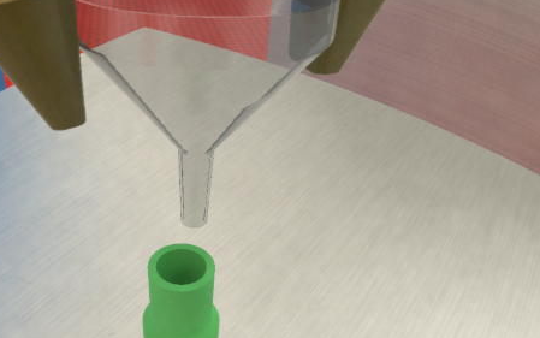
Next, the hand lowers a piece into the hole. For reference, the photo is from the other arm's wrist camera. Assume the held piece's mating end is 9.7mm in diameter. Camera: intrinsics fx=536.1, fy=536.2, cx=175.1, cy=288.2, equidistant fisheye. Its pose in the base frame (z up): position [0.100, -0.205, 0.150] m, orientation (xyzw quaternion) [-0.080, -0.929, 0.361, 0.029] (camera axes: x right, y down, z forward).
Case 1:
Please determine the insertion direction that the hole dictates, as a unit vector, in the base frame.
[0.00, 0.00, -1.00]
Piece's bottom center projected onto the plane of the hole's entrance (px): x=193, y=219
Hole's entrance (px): x=181, y=266
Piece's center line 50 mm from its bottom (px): x=198, y=60

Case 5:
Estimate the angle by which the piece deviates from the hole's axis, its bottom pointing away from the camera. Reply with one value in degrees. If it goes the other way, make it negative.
1

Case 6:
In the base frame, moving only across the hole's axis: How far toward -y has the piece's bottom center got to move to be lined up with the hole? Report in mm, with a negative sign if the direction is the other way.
-18.2
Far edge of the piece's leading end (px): x=194, y=210
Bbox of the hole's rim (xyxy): [156, 248, 206, 284]

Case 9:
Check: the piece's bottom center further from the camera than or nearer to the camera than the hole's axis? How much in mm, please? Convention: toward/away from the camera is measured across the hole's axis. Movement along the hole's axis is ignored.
Further, 19.2 mm
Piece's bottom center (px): x=194, y=219

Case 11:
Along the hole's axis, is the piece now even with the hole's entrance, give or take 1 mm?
Yes
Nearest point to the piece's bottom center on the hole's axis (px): x=181, y=265

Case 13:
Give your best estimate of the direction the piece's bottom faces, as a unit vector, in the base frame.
[0.00, -0.02, -1.00]
